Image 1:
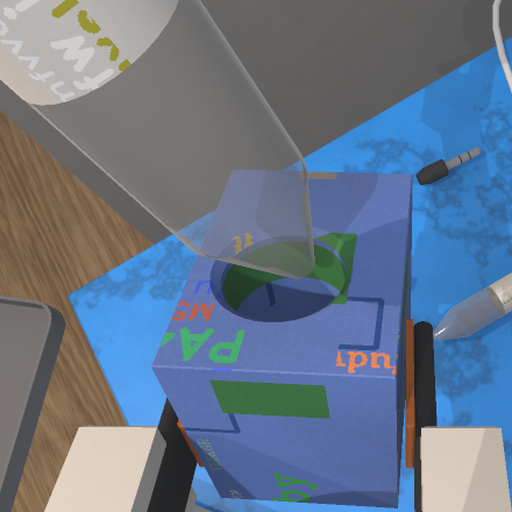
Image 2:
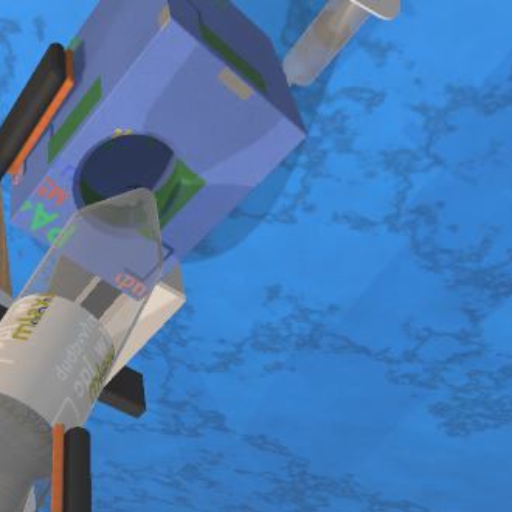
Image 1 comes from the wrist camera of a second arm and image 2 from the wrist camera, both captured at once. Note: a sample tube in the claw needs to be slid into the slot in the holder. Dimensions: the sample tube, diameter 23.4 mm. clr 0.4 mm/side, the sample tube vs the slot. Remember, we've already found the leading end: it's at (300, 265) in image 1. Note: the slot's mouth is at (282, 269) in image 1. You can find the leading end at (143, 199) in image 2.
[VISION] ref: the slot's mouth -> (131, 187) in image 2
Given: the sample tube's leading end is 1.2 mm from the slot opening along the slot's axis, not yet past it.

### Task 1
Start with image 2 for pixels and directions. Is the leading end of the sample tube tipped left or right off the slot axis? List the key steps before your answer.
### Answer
Leading end at (143, 199)
50 mm back along its center line: (62, 336)
If it were straight, that would be at (162, 344)
The difference has a component of 98.2 px left
At about 5.09 px/mm, that's 98.2 / 5.09 = 19.3 mm
Its rear end leans asin(19.3 / 50) = 23° that way, so its leading end points right
Final answer: Right
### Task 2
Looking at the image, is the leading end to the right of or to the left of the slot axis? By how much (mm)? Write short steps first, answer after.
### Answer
Leading end at (143, 199), slot at (131, 187)
Gap along the axis ≈ 1.2 mm
Pushed straight in, it lands at (143, 196)
Its miss has a component of 11.0 px right
Scale that way ≈ 4.31 px/mm
Offset = 11.0 / 4.31 = 2.6 mm
Final answer: 2.6 mm right
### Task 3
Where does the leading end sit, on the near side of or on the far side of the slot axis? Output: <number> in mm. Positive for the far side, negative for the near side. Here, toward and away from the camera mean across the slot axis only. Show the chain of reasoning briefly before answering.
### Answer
Image 2: leading end at (143, 199), slot at (131, 187)
Image 1: leading end at (300, 265), slot at (282, 269)
Let g be the gap along the axis, d the offset away from image 2's camera, and s the offset to the right in image 2
s ≈ 2.6 mm
In image 2 it looks 3.0 mm out along the axis: 0.53 g + 0.85 d - 0.01 s = 3.0
In image 1 it looks 0.1 mm out along the axis: 0.75 g - 0.58 d + 0.31 s = 0.1
Solving: g = 1.2 mm, d = 2.8 mm
Final answer: 2.8
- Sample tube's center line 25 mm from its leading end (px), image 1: (226, 179)
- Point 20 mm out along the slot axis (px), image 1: (263, 179)
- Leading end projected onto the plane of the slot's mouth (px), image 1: (301, 270)
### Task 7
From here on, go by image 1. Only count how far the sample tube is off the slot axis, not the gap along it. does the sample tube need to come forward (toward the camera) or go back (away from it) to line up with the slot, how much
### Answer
back, 1.2 mm
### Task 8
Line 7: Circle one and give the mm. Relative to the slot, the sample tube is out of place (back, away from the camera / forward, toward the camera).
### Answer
Forward, toward the camera, 1.2 mm
